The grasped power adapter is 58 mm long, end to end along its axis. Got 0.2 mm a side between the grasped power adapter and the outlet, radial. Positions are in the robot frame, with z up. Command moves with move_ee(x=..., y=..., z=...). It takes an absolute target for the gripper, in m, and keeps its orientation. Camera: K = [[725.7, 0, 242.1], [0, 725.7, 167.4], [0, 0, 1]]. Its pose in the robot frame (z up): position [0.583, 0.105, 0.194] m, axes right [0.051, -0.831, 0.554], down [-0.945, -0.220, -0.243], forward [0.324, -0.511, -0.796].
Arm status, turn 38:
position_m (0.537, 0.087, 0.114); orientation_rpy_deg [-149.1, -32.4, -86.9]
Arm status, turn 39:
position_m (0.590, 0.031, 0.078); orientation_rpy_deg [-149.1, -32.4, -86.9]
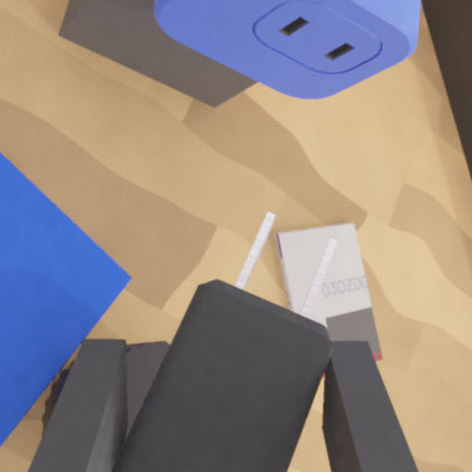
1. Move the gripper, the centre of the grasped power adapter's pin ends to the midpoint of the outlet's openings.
move_ee(x=0.633, y=0.027, z=0.077)

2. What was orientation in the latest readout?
[-149.1, -32.4, -86.9]
